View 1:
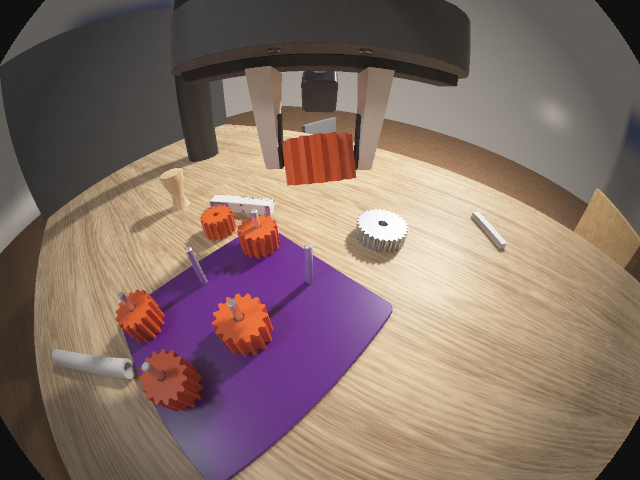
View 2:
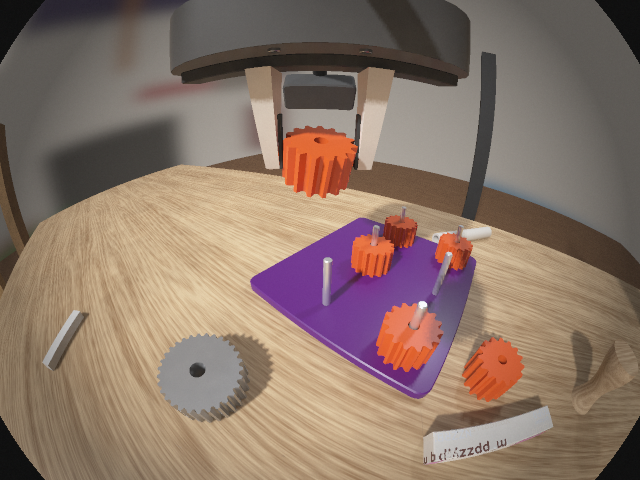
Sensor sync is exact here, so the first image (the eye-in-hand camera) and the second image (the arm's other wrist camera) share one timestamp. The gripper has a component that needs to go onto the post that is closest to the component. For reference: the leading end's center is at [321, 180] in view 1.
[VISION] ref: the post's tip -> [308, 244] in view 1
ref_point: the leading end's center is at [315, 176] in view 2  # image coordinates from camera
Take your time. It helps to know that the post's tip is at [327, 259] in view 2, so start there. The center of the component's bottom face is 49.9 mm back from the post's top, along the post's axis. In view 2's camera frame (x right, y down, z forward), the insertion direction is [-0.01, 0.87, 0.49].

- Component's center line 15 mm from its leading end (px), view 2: [319, 152]
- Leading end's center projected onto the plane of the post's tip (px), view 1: [320, 250]
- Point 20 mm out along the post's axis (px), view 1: [307, 220]
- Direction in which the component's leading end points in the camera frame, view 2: [-0.13, 0.60, 0.78]
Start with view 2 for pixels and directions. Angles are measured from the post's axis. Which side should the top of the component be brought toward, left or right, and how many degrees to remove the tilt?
Left, 7.5°
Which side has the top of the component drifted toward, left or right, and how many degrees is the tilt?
Right, 7.5°
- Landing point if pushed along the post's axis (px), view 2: [315, 254]
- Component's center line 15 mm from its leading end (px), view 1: [318, 151]
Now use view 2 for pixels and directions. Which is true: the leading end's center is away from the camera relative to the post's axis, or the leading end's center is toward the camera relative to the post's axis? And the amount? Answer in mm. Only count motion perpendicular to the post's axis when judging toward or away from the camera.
5.4 mm away
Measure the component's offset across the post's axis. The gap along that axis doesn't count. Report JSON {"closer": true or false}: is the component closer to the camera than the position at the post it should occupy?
{"closer": false}
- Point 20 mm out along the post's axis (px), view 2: [328, 230]
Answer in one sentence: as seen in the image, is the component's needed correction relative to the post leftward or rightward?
Its needed correction is rightward.
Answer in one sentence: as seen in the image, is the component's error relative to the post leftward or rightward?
Its error is leftward.
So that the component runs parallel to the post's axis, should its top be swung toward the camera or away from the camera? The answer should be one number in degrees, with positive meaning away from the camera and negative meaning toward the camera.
22.7
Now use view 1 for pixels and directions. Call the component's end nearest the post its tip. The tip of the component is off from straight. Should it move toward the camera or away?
away
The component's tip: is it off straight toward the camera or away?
Toward, by 23.0°.
